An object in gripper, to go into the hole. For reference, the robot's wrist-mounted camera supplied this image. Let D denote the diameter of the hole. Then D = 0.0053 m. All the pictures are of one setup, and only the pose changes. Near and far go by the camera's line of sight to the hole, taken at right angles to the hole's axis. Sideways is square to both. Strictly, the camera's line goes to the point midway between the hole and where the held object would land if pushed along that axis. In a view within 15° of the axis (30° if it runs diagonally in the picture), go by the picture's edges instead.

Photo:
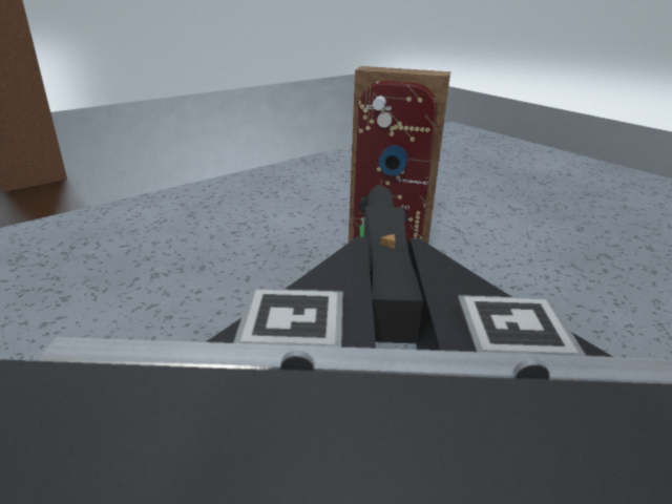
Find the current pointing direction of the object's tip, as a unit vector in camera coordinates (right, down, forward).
[0.03, -0.48, 0.88]

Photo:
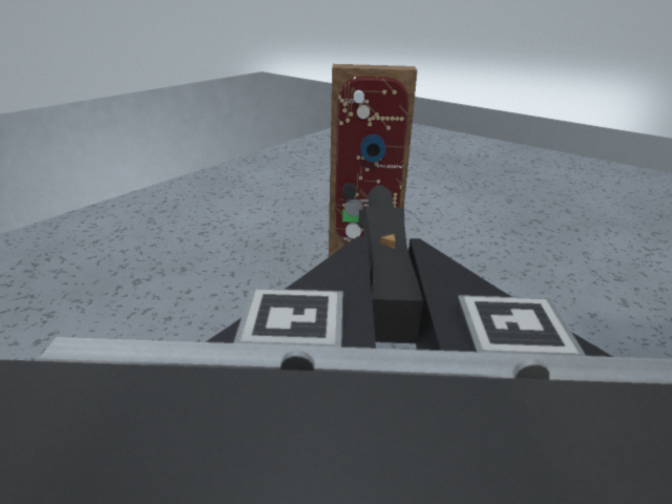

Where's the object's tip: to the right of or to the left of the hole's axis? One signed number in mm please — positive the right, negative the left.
0

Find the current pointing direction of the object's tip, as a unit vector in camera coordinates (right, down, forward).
[0.03, -0.48, 0.88]

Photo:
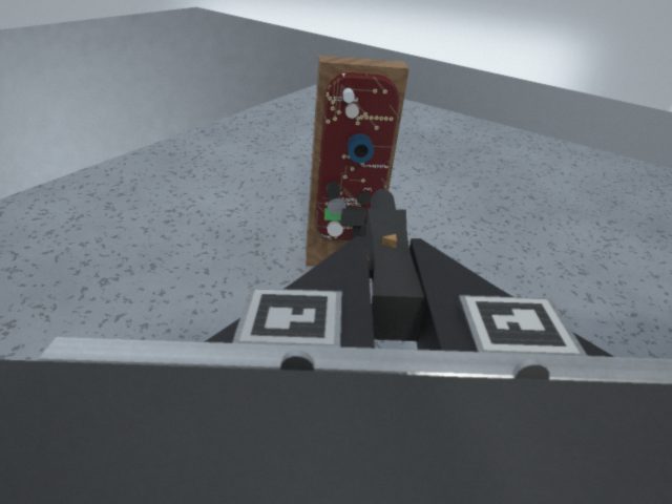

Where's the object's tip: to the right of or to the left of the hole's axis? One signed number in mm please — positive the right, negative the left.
2

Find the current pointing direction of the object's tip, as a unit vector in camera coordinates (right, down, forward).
[0.04, -0.45, 0.89]

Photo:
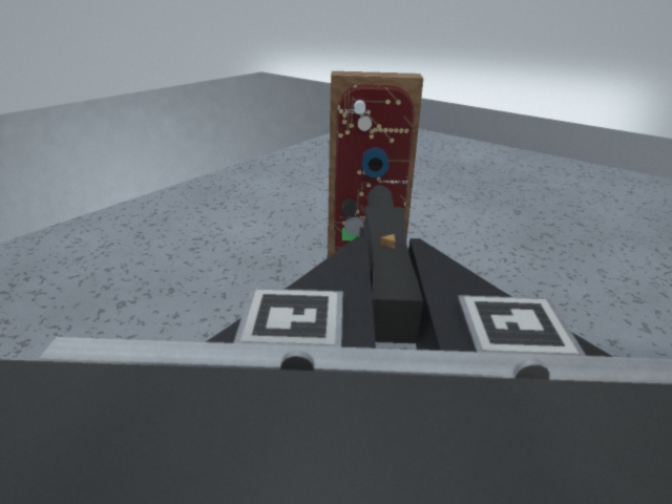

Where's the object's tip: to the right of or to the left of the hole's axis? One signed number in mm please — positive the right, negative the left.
0

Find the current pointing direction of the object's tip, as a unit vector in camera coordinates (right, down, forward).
[0.03, -0.48, 0.88]

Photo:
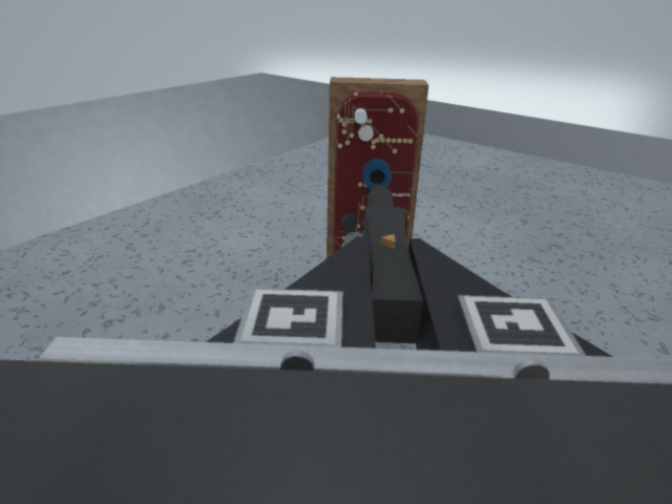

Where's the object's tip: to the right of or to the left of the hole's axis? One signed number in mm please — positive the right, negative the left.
0

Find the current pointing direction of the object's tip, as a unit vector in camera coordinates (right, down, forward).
[0.03, -0.48, 0.88]

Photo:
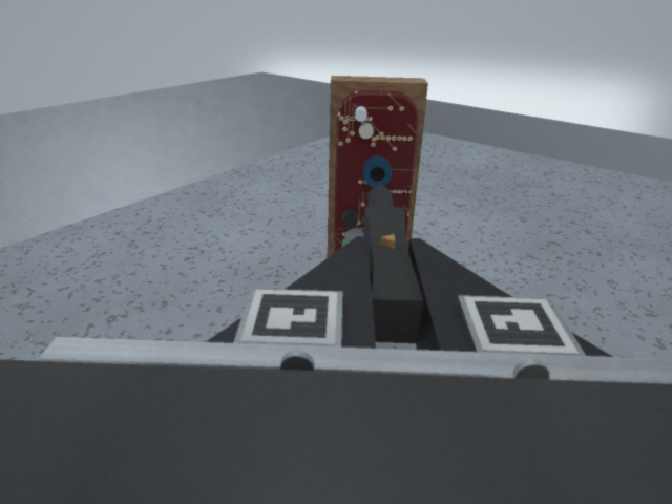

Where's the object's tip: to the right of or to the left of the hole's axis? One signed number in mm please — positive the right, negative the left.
0

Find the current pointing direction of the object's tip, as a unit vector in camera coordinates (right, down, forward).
[0.03, -0.48, 0.88]

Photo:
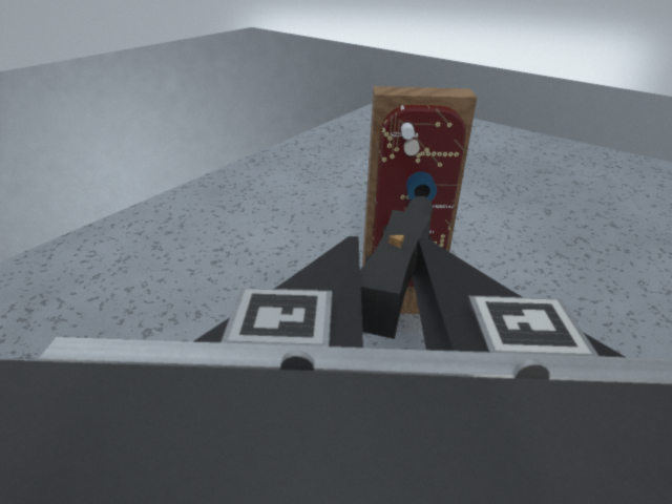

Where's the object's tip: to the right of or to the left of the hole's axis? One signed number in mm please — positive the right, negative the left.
-1

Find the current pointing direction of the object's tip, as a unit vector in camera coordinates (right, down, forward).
[0.30, -0.40, 0.87]

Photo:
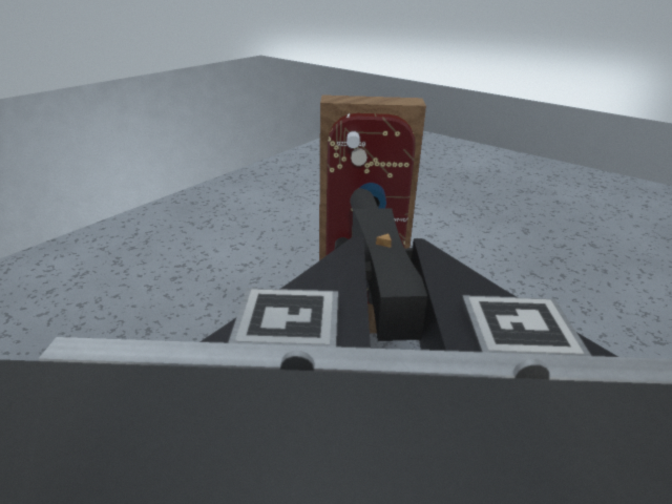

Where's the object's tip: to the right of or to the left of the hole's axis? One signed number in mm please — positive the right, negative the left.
-4

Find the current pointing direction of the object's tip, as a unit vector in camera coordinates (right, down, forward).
[-0.09, -0.46, 0.89]
